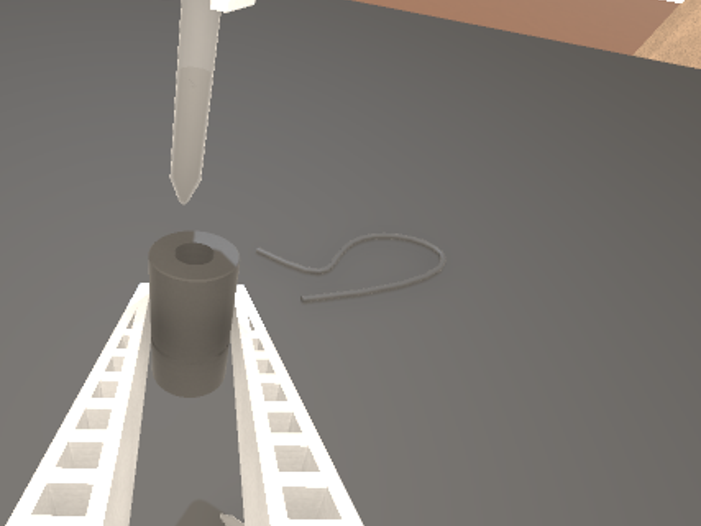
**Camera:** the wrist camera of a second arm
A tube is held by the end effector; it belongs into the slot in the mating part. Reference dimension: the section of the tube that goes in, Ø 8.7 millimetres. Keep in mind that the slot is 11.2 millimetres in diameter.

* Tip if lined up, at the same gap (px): (195,232)
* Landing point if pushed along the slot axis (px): (182,222)
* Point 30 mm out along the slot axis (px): (199,141)
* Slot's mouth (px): (194,253)
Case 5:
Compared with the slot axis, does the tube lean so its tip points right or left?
Left
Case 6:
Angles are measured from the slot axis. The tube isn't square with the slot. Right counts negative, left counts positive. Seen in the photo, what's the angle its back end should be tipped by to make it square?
3°
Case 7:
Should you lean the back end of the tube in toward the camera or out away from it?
away
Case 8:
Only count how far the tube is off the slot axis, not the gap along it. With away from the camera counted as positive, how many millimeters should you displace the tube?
-17.1 mm
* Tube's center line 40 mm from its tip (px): (197,48)
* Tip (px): (183,202)
